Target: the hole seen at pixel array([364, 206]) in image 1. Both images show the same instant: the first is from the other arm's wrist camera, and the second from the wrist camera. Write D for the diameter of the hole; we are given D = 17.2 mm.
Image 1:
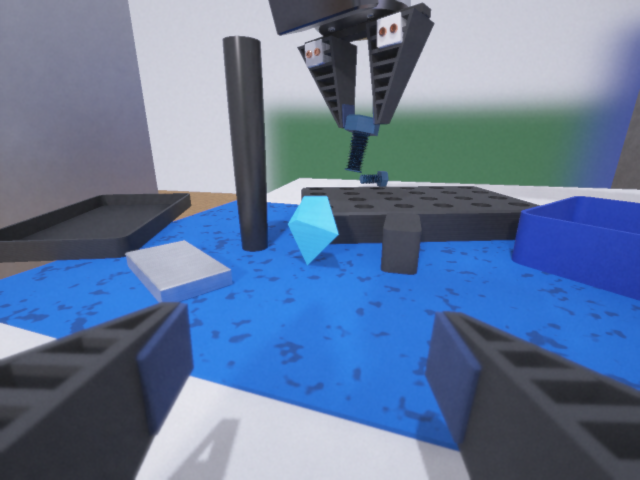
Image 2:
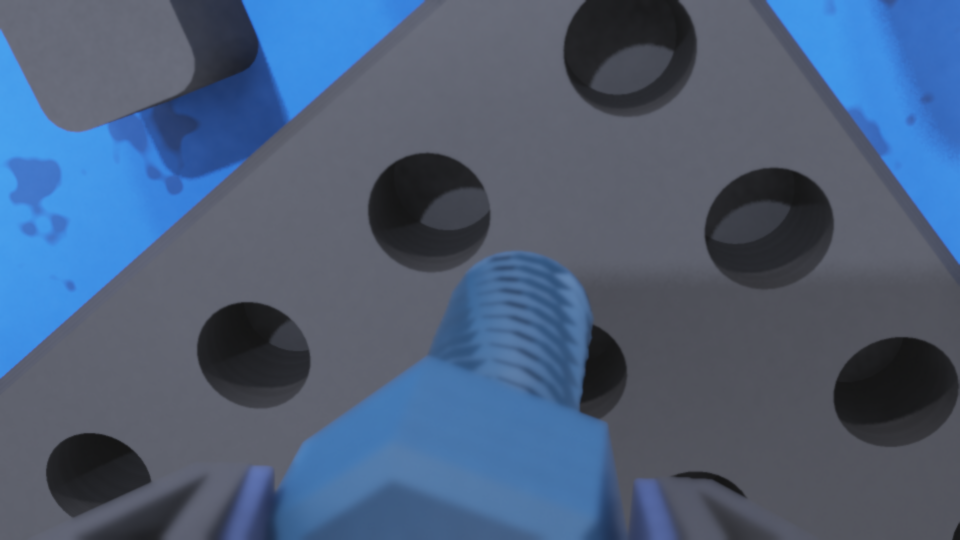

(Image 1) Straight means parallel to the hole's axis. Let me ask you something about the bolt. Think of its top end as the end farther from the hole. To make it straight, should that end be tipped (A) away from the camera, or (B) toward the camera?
B

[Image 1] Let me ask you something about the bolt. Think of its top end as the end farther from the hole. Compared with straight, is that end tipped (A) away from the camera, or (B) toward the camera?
A

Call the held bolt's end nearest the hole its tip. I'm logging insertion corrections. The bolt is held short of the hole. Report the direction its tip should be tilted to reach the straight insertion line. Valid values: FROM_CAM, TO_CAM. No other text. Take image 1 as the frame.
FROM_CAM

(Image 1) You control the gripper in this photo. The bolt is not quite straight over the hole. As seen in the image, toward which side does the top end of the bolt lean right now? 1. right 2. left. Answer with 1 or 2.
1

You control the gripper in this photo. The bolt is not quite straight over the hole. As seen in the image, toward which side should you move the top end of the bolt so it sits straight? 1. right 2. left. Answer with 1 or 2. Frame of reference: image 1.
2

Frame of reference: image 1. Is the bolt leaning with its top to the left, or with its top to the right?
Top to the right

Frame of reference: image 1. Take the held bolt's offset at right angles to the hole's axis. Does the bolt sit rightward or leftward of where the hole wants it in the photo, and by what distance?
Leftward, 10.6 mm

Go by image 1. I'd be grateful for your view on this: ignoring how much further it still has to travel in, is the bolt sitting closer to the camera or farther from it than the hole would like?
farther
